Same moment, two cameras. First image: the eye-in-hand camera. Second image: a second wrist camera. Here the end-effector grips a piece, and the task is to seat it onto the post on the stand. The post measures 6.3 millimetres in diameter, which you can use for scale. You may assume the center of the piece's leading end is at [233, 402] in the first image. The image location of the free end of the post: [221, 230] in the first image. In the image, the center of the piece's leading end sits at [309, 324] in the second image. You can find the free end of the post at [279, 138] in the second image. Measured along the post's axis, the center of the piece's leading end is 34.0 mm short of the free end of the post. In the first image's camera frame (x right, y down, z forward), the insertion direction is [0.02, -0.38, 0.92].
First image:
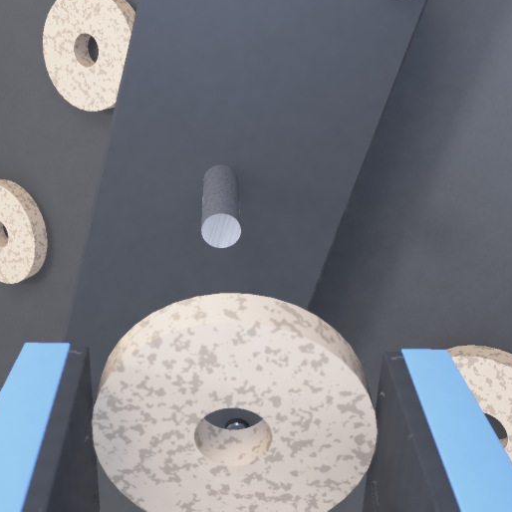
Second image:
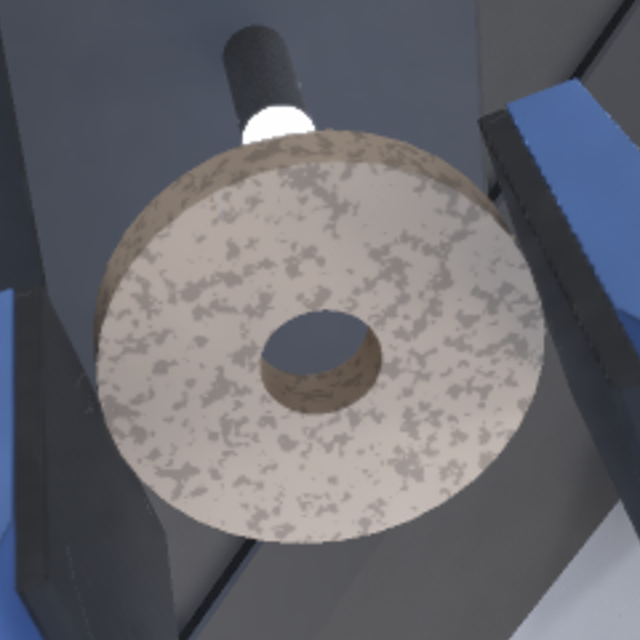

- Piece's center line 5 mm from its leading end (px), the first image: [233, 436]
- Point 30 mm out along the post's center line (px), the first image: [221, 359]
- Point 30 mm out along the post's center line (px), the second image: [331, 319]
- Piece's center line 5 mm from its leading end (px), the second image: [320, 362]
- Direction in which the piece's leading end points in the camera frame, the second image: [-0.04, -0.46, 0.89]
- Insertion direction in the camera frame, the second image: [-0.03, -0.48, 0.88]
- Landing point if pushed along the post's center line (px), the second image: [254, 117]
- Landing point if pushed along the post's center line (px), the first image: [229, 246]
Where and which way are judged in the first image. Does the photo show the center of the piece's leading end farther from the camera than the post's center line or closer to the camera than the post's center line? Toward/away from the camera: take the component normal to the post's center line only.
Farther
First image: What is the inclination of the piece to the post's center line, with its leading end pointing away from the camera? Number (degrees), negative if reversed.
-0.7
